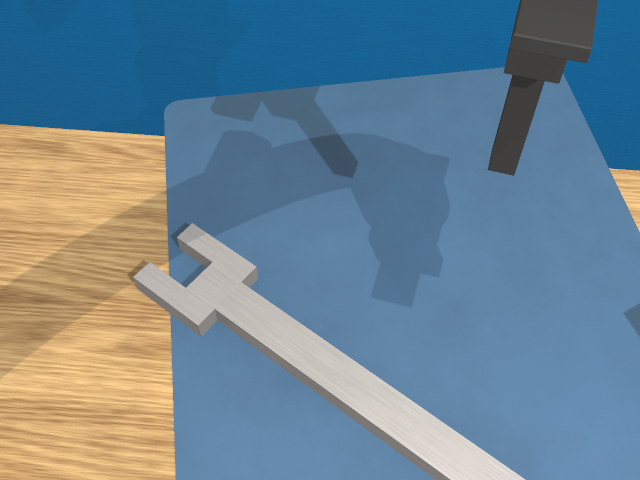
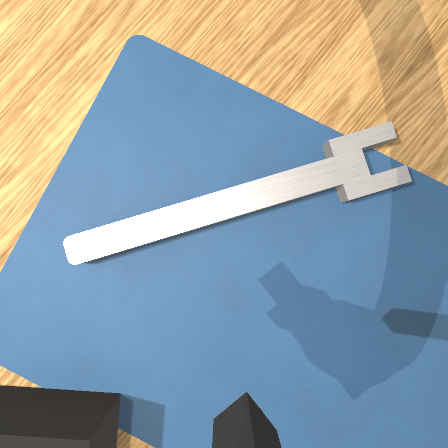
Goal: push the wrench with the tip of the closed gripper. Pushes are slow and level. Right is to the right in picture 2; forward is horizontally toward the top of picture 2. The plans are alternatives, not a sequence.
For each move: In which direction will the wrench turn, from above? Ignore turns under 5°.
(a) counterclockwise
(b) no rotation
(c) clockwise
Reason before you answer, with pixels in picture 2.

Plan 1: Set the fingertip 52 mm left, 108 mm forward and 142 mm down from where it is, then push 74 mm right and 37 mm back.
Center of mass: [250, 197]
Path: [170, 173] to [256, 216]
Looking along the push, its line passes 12 mm right of the center of mass.
Pushing on the right turns it counterclockwise.
Answer: a

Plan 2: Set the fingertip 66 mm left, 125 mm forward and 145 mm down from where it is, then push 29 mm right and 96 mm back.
Center of mass: [250, 197]
Path: [155, 155] to [187, 265]
Looking along the push, its line passes 69 mm right of the center of mass.
Pushing on the right turns it counterclockwise.
Answer: a

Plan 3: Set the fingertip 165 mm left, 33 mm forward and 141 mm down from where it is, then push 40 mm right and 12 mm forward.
Center of mass: [250, 197]
Path: [34, 261] to [83, 246]
Looking along the push, its line passes 1 mm left of the center of mass.
That leaves almost no lever to turn it.
Answer: b
